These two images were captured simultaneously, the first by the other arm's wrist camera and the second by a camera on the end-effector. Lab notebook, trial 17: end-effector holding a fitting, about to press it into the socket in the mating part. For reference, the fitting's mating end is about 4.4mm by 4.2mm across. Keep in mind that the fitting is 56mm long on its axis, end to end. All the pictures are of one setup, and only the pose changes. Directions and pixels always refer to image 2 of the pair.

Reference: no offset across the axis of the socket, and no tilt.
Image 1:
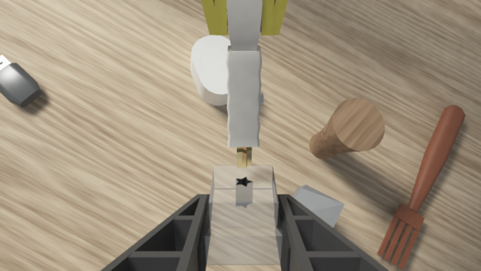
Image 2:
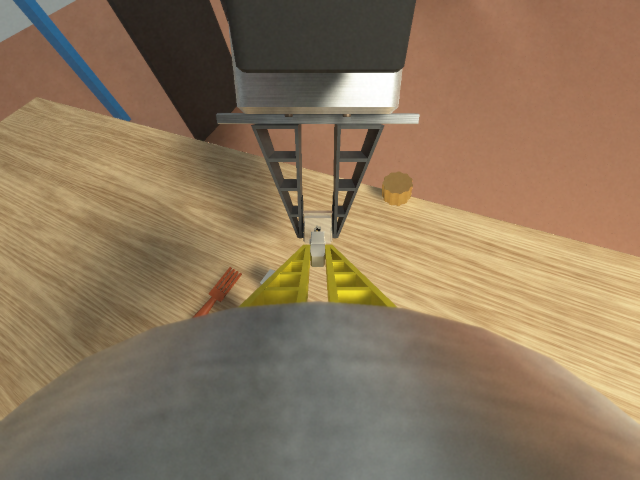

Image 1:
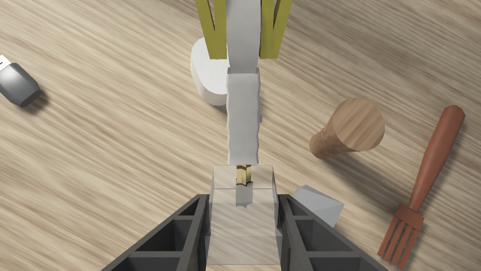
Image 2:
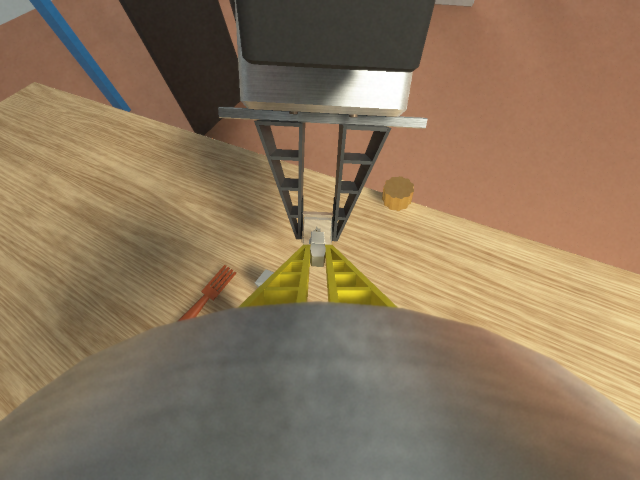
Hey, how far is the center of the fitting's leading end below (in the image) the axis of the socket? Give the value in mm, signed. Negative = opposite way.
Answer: 0.1

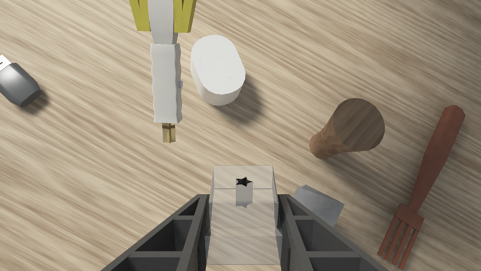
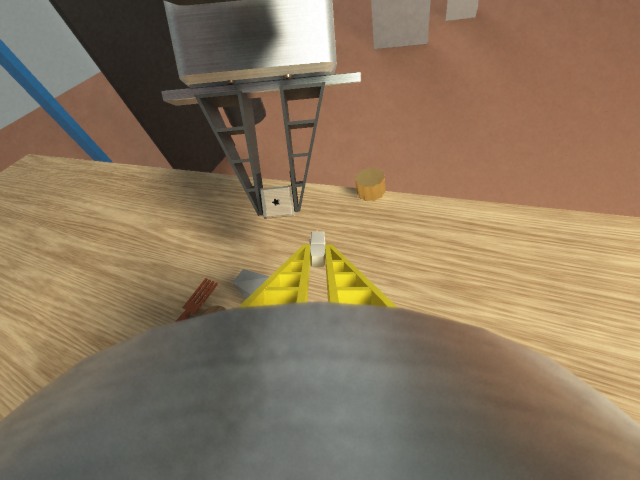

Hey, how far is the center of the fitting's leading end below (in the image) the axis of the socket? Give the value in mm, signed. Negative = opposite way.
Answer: 20.7

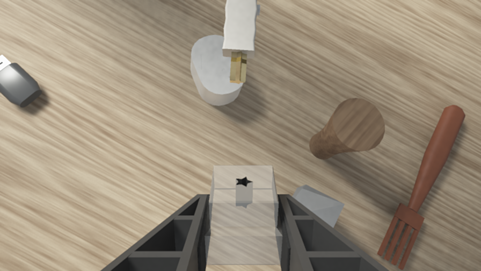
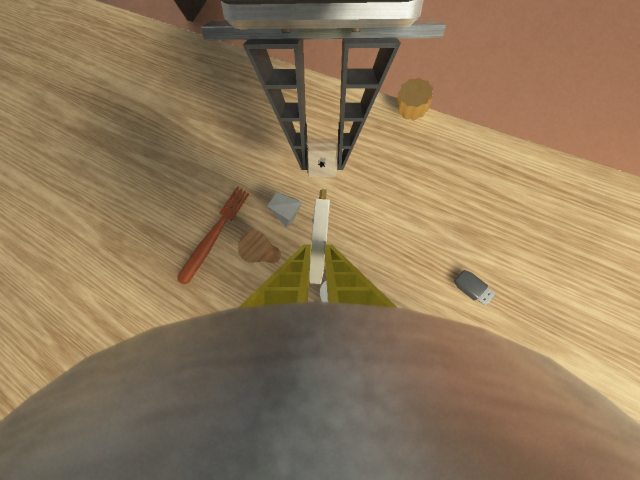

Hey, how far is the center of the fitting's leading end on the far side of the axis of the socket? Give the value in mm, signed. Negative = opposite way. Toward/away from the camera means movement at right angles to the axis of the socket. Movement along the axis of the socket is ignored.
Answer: 4.9

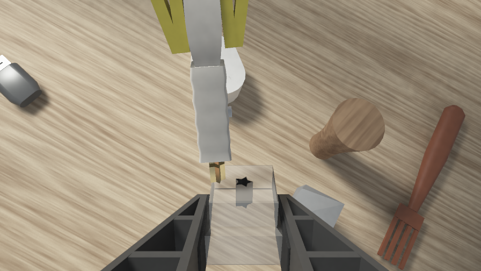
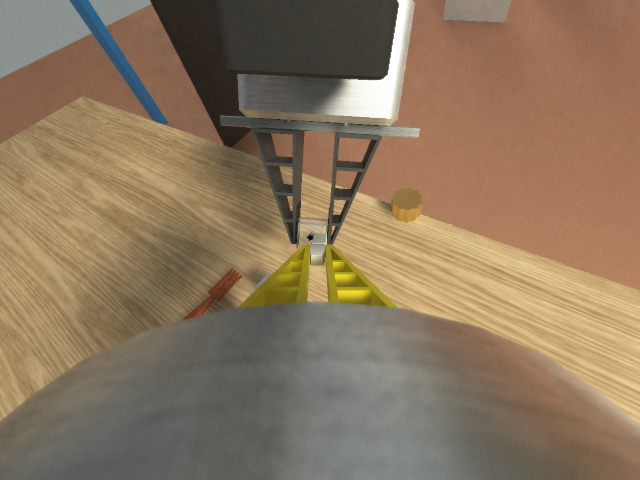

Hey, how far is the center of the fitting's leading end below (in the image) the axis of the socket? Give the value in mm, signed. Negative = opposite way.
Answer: -2.5

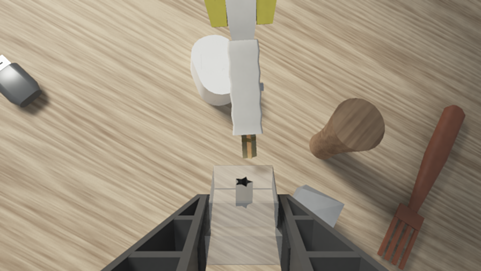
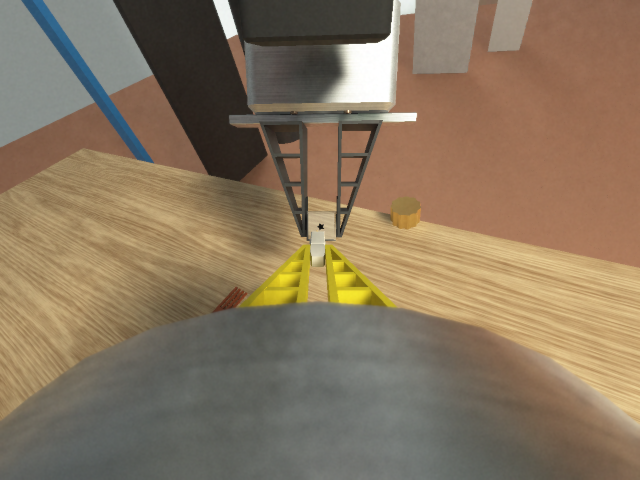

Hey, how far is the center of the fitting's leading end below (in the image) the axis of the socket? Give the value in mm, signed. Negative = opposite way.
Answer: 4.2
